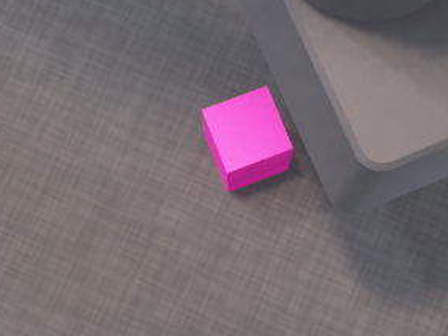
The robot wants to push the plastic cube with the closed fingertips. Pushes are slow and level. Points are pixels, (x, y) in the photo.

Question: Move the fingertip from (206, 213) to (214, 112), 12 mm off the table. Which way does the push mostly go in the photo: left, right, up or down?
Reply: up

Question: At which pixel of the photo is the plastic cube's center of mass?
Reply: (246, 141)

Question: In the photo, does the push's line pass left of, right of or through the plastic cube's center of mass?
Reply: Left of it

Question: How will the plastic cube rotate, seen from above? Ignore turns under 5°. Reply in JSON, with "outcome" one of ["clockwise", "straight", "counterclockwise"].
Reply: {"outcome": "clockwise"}
